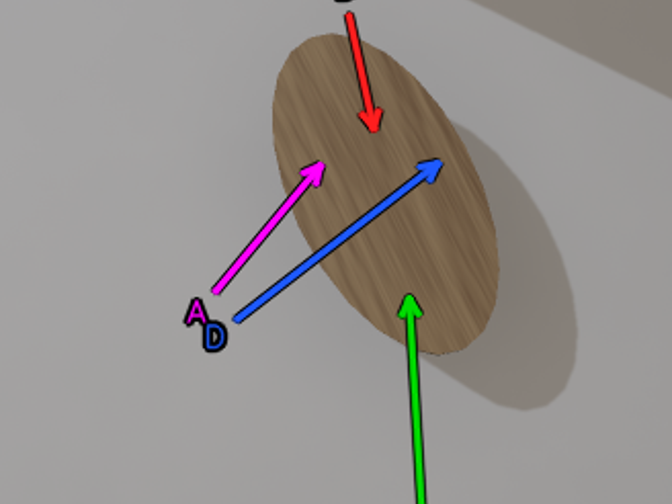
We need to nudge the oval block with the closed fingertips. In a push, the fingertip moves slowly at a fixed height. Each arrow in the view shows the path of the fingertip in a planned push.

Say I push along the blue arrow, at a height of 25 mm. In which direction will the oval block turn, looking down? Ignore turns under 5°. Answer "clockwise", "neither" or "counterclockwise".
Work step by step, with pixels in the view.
The push goes from [236, 319] to [437, 163].
In the view, it goes mostly right.
The center of mass is at [385, 196]. Projected to the push's height, it's at [384, 190].
The push's line passes below the center of mass.
Pushing right, below the center of mass, turns it counterclockwise.
Answer: counterclockwise
